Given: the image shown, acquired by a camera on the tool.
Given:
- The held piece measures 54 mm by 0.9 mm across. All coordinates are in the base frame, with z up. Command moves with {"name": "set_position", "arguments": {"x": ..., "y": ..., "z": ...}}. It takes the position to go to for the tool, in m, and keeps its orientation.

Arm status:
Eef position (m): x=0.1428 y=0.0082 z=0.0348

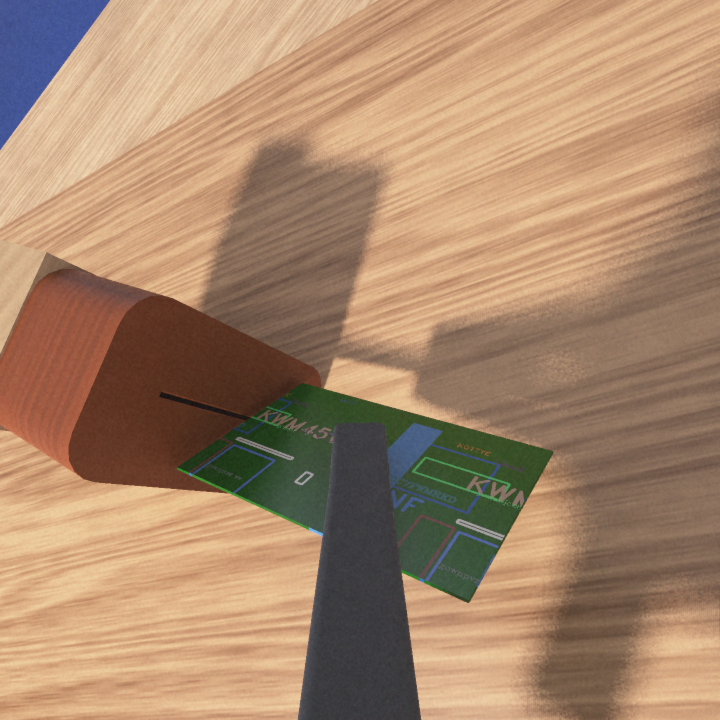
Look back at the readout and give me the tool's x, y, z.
x=0.1428 y=0.0082 z=0.0348
